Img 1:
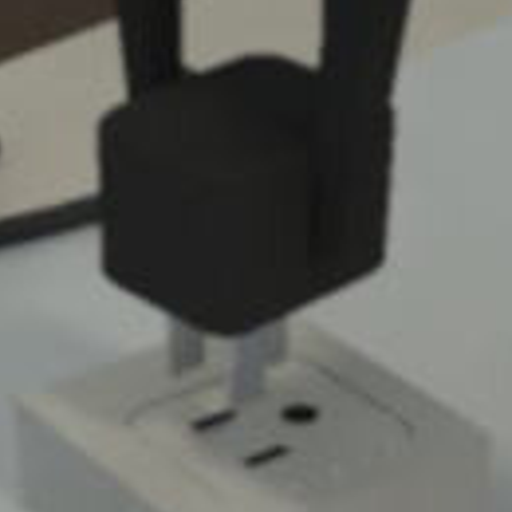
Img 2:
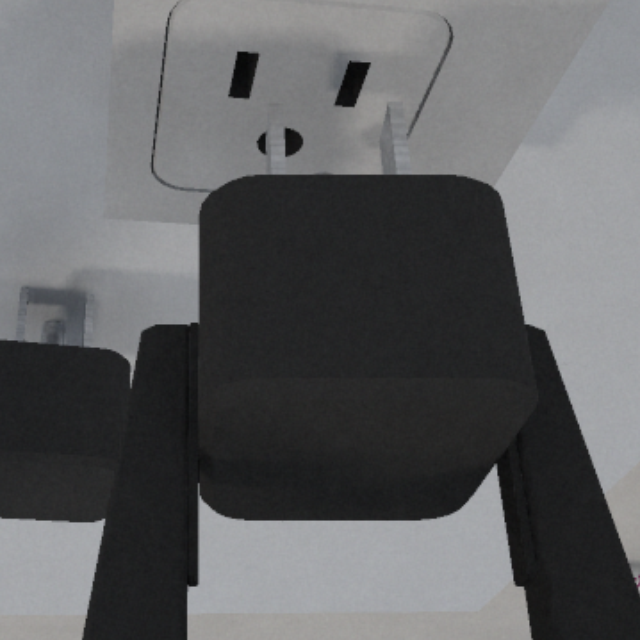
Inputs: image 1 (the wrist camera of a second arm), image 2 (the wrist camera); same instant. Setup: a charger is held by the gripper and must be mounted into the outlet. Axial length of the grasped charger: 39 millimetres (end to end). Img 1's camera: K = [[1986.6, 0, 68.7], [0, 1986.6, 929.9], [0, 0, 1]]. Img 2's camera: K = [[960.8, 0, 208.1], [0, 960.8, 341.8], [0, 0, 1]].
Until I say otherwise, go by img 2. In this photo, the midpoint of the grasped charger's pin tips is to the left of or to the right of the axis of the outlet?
Right

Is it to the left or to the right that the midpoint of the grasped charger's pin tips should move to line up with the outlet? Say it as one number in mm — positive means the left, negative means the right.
4.0
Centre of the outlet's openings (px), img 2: (289, 110)
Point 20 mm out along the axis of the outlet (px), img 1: (271, 299)

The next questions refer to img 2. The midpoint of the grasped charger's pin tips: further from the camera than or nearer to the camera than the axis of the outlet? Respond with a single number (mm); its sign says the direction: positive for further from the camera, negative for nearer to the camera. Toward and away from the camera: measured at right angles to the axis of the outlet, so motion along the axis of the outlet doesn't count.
-1.6

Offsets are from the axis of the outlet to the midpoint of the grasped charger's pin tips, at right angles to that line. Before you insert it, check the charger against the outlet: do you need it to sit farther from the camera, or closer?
Farther
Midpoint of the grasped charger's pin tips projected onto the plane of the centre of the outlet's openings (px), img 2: (322, 98)
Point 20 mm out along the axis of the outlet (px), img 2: (298, 250)
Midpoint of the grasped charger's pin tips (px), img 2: (327, 149)
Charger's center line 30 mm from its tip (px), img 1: (245, 172)
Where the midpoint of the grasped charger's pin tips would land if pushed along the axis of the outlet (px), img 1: (239, 422)
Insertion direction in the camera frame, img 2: [-0.01, -0.88, 0.48]

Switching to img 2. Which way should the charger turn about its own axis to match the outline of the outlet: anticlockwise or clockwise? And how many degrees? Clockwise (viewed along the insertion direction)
Clockwise, 7 degrees
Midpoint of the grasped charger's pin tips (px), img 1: (240, 374)
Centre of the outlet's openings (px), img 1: (267, 426)

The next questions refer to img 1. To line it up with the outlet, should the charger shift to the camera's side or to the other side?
the camera's side

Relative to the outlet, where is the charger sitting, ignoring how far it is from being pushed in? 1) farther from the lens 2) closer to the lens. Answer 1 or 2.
1
